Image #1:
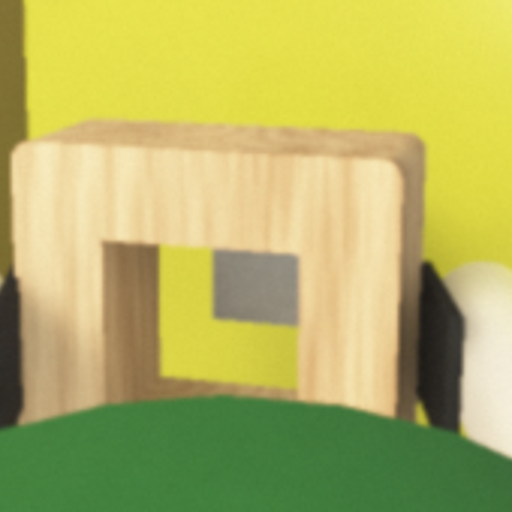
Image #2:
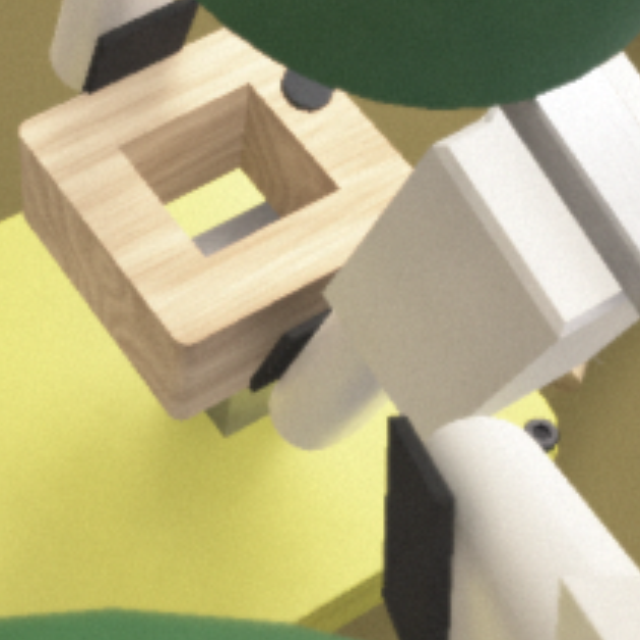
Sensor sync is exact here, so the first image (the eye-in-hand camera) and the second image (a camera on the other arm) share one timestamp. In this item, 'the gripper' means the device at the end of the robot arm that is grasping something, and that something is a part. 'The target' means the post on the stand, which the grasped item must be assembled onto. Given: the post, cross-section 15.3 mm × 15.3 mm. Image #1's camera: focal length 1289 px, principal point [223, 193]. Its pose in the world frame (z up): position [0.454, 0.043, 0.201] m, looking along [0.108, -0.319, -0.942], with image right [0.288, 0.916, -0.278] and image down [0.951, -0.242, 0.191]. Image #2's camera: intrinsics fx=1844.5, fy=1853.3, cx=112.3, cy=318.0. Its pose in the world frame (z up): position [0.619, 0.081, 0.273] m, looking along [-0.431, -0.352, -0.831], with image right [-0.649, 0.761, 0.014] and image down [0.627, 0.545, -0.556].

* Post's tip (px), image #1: [271, 265]
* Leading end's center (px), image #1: [245, 298]
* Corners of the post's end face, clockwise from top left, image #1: [212, 201], [333, 208], [330, 329], [212, 319]
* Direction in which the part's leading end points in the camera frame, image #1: [0.28, -0.19, 0.94]
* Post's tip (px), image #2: [254, 255]
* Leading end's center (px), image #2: [219, 250]
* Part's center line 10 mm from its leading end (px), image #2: [223, 209]
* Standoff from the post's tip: 1 mm
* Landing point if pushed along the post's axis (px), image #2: [218, 253]
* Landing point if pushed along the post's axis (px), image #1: [247, 296]
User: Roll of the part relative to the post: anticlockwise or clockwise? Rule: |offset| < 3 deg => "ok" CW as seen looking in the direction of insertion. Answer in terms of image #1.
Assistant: ok
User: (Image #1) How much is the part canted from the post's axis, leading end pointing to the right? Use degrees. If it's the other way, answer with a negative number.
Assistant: 0
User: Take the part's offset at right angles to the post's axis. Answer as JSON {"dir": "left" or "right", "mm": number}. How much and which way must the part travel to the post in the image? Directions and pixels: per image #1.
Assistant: {"dir": "right", "mm": 3}
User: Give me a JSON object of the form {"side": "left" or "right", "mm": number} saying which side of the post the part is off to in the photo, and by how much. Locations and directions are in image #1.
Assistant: {"side": "left", "mm": 3}
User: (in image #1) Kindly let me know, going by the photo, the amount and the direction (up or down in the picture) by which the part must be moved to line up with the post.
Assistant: Up, 4 mm
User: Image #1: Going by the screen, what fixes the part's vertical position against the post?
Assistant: Bring it higher
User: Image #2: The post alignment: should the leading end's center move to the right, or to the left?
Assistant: Right
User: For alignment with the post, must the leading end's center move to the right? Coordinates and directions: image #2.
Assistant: Yes
